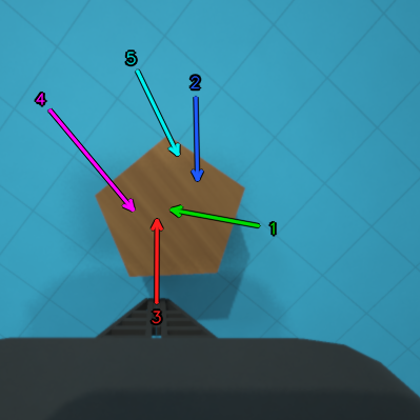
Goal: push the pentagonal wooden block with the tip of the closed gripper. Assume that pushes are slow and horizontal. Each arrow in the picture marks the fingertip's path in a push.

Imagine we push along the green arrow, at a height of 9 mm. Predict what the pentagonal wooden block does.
It slides along with almost no turn.

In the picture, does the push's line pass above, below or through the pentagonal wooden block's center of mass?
Through it

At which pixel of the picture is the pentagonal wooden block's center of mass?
(169, 209)
